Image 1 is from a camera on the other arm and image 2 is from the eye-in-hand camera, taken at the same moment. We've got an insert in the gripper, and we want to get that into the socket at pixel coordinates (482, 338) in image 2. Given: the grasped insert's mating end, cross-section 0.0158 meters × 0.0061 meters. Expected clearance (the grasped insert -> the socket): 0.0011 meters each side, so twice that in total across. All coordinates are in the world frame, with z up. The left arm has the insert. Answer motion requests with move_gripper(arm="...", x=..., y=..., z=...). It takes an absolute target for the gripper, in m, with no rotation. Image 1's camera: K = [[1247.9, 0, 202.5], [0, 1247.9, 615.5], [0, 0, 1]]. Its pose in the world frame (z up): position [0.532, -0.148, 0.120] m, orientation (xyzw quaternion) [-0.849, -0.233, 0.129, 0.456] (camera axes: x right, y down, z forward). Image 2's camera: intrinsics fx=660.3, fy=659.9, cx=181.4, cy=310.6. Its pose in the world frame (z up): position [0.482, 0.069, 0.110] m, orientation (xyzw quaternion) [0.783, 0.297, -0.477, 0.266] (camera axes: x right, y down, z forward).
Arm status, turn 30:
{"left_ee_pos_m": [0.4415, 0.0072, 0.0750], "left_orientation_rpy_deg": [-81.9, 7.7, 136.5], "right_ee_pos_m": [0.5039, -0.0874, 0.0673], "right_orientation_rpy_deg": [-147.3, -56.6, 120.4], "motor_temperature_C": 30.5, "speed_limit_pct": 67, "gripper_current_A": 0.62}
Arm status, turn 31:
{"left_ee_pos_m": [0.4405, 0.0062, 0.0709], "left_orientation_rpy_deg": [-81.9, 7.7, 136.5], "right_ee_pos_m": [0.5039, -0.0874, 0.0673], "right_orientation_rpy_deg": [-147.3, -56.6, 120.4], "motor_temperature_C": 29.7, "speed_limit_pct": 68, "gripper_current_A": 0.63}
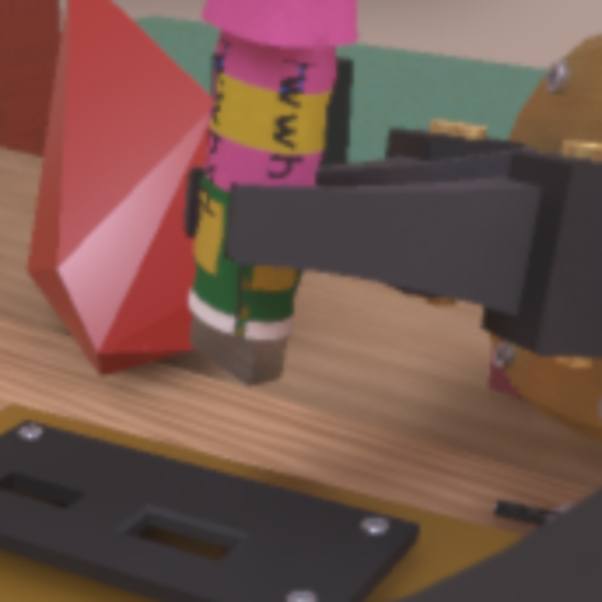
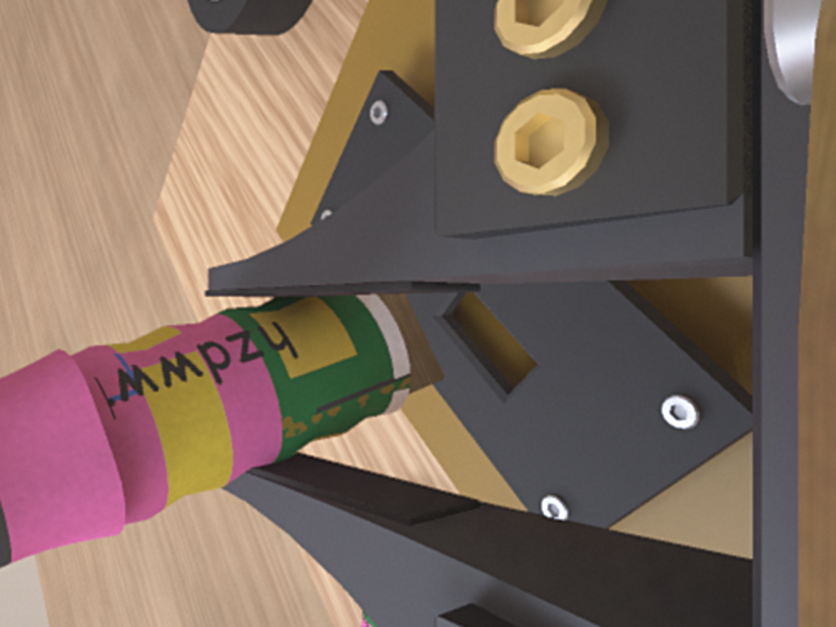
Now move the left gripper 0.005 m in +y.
move_gripper(arm="left", x=0.4405, y=0.0112, z=0.0709)

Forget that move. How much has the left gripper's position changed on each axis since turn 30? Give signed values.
[-0.0010, -0.0010, -0.0041]
